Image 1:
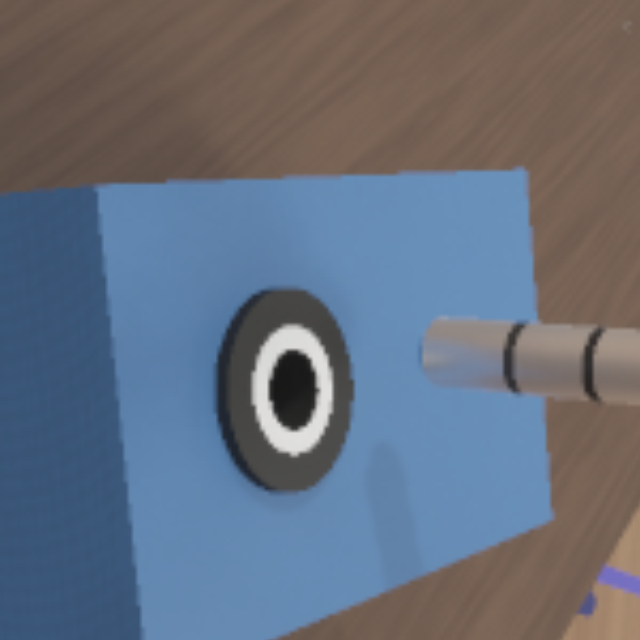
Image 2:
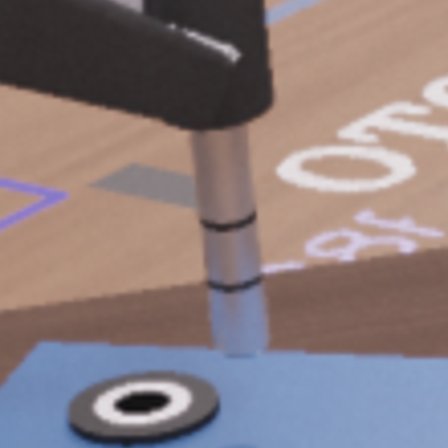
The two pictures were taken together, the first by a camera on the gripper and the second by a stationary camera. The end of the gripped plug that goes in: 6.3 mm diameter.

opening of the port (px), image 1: (293, 389)
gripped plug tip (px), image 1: (431, 351)
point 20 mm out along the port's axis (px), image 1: (496, 386)
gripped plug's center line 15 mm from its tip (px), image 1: (582, 363)
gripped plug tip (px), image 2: (242, 349)
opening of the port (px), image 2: (142, 402)
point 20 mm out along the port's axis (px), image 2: (123, 239)
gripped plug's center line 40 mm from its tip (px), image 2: (205, 18)
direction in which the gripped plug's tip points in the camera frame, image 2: [0.12, 0.84, 0.53]
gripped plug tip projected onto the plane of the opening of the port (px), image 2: (248, 401)
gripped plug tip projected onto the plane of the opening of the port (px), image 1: (372, 352)
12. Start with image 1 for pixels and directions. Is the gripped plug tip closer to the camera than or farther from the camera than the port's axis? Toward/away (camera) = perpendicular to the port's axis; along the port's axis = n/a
farther
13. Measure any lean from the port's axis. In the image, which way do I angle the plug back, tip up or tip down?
Tip down
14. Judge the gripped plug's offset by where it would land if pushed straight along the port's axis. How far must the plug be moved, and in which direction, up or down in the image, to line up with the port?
3 mm down
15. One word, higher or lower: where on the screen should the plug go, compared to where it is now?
lower
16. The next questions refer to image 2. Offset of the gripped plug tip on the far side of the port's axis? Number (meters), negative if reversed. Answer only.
-0.003
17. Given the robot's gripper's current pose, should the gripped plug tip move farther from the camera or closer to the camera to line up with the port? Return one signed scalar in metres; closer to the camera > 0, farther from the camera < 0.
-0.003
